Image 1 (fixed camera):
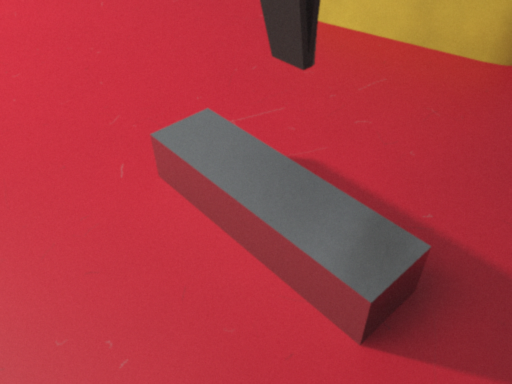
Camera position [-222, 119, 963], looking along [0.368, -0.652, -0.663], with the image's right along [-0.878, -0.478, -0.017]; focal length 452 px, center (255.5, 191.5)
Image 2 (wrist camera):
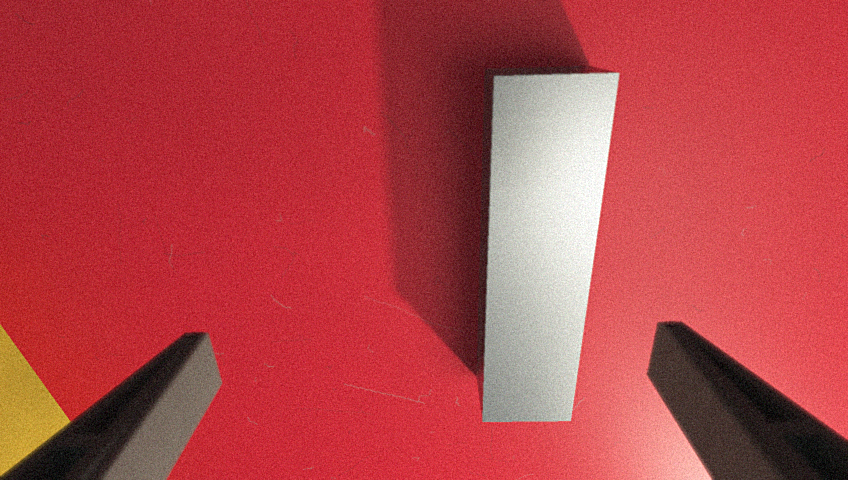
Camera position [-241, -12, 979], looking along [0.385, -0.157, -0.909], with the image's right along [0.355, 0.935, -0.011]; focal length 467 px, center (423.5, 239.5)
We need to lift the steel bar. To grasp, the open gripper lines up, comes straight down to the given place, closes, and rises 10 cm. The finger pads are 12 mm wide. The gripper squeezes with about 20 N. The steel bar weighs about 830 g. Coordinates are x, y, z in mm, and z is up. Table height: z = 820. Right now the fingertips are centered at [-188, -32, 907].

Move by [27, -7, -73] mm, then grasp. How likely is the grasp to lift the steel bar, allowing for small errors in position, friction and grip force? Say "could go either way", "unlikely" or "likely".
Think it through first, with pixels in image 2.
Open fingertips: [323, 289] and [556, 283]
Their height above the table: 13 mm
Way in: a finger hits the steel bar at [564, 316].
Answer: unlikely

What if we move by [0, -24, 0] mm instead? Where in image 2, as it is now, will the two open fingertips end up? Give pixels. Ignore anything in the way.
[114, 390] and [530, 382]

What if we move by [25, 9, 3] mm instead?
[311, 447] and [724, 440]

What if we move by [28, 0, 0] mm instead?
[283, 454] and [673, 448]
